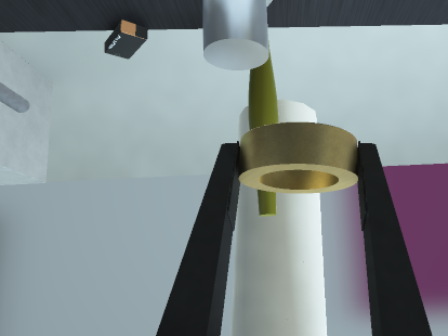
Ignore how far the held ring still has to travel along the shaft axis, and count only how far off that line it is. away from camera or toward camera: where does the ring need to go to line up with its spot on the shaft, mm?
toward camera, 5 mm
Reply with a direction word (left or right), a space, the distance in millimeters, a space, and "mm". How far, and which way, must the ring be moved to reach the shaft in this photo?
left 21 mm
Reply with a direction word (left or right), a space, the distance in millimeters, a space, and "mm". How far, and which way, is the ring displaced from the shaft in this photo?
right 21 mm
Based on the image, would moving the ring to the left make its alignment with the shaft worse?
No
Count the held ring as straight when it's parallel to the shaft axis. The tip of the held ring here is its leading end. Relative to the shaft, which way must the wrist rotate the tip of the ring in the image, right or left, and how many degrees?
Left, 4 degrees
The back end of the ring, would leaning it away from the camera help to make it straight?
Yes
